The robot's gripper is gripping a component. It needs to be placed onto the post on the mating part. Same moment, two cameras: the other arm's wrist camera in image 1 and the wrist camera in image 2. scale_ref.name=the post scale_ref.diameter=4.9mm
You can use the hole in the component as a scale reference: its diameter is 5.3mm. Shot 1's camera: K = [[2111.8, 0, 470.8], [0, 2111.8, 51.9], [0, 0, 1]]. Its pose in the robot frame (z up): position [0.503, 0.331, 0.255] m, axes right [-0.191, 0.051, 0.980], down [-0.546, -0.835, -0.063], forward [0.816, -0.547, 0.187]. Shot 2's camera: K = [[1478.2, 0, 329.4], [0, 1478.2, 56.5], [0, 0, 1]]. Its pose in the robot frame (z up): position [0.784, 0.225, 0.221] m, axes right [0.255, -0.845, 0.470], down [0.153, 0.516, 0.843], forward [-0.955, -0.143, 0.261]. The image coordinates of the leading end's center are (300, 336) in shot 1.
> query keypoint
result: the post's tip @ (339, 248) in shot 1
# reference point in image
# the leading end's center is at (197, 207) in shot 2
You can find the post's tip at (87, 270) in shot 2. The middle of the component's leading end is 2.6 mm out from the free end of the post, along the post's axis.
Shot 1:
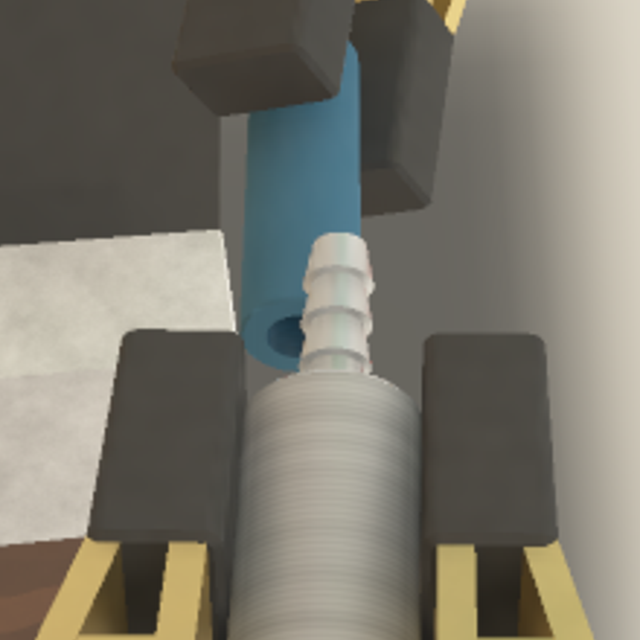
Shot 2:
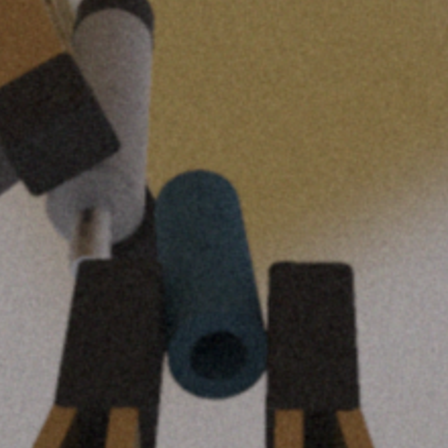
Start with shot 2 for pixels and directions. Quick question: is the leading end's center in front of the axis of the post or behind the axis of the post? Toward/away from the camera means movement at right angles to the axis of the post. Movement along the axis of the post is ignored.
In front
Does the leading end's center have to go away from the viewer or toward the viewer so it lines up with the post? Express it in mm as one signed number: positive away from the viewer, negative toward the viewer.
10.4
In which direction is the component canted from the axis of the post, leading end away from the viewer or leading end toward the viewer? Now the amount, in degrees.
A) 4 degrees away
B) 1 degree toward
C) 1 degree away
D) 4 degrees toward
A
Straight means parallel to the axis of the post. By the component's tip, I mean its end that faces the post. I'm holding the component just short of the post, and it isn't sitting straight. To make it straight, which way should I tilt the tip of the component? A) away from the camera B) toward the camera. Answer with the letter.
B
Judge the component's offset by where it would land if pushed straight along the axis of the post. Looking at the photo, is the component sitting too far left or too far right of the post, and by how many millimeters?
Too far right, 11.8 mm
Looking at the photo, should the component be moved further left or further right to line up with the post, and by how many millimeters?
Further left, 11.8 mm
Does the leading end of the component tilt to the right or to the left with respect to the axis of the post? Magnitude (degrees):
Left, 3 degrees
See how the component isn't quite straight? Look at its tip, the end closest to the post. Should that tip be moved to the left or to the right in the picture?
Right
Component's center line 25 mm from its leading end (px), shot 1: (303, 104)
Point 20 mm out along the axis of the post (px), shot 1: (348, 36)
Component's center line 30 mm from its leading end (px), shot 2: (218, 355)
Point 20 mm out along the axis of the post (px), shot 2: (75, 379)
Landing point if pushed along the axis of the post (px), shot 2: (197, 195)
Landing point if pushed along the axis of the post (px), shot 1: (298, 365)
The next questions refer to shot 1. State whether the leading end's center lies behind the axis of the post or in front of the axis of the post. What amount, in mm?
Behind, 15.5 mm
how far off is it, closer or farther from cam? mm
farther, 15.5 mm
